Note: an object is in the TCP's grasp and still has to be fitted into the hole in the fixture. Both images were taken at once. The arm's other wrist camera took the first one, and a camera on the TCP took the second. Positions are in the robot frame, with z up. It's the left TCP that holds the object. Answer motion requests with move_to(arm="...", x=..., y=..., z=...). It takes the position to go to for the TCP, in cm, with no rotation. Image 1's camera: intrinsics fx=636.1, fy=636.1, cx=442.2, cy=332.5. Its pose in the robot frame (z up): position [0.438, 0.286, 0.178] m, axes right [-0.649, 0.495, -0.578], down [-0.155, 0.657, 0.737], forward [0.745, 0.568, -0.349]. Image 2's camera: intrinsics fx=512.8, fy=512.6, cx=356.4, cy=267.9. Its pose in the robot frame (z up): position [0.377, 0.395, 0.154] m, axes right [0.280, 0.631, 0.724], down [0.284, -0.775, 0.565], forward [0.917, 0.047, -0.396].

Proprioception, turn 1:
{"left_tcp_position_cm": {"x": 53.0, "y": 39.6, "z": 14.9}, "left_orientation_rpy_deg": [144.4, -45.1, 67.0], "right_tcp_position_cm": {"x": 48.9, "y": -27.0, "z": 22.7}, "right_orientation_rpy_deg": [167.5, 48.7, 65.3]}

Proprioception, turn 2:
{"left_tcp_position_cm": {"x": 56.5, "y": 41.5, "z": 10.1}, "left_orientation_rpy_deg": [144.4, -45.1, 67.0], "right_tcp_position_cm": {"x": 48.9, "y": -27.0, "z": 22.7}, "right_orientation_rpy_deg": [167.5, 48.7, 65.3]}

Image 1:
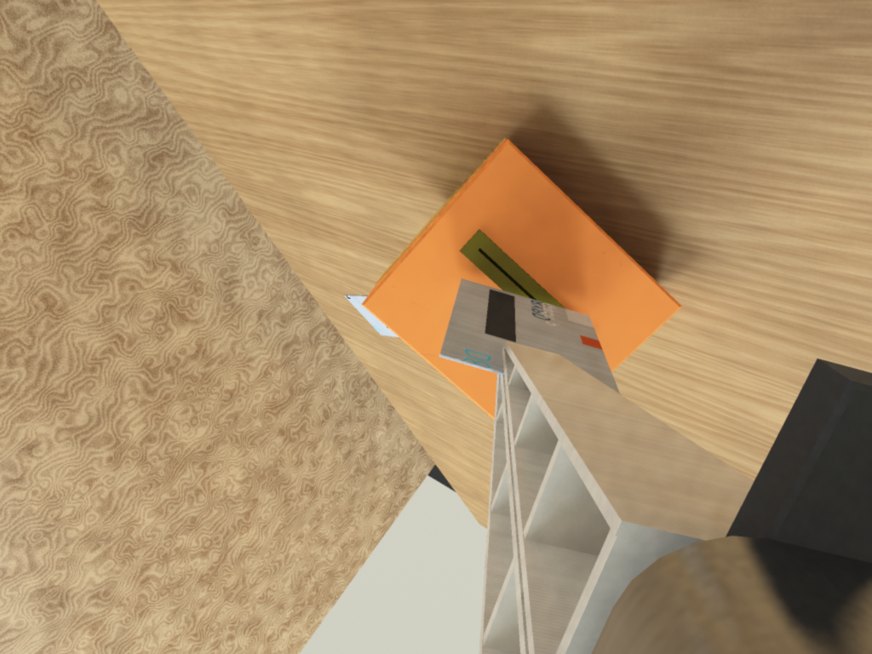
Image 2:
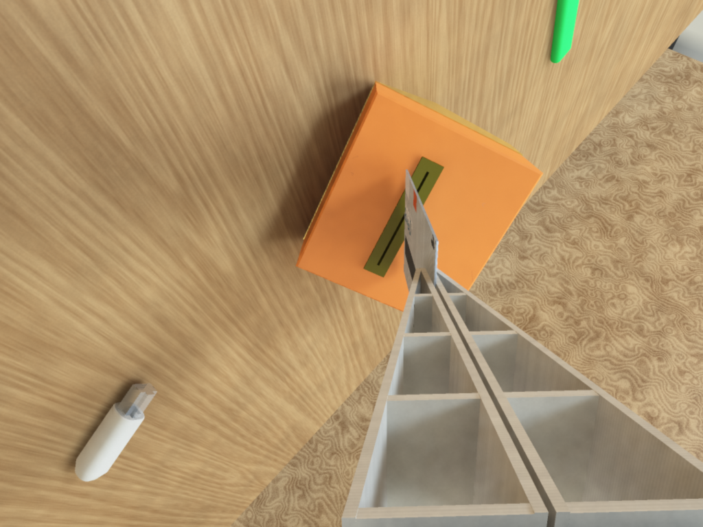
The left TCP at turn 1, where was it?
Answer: {"x": 53.0, "y": 39.6, "z": 14.9}
